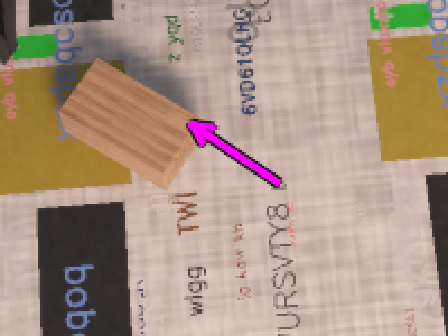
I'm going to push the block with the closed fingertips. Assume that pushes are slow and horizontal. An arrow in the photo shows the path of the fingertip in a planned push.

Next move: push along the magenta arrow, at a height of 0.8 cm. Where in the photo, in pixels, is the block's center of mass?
(131, 124)

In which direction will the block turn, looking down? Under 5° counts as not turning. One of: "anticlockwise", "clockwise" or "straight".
anticlockwise
